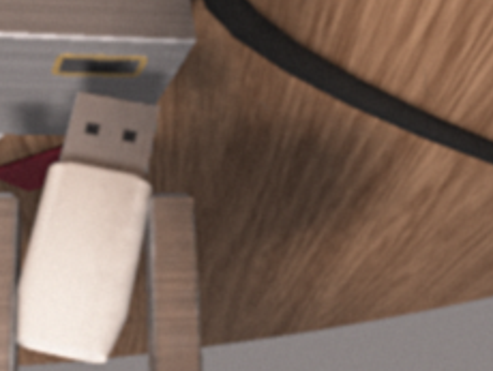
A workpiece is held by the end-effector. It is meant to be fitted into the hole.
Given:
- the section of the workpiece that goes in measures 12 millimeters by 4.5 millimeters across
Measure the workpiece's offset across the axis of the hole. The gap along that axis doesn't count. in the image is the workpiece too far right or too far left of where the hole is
too far right

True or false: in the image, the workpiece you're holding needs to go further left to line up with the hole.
True

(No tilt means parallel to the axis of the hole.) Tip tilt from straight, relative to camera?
5° away from the camera.

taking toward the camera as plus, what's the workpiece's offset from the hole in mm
+3.1 mm

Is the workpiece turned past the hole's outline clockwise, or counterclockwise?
counterclockwise

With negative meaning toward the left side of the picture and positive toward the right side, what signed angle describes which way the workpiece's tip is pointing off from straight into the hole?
+17°

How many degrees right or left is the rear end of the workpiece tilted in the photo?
17° left.
